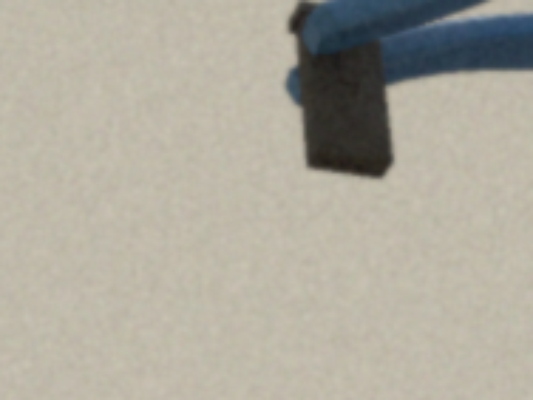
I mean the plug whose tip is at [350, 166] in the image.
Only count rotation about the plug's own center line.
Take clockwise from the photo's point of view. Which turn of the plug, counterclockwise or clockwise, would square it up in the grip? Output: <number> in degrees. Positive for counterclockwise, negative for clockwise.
7.2

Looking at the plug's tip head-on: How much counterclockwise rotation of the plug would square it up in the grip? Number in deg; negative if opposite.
7.2

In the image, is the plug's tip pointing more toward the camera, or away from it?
toward
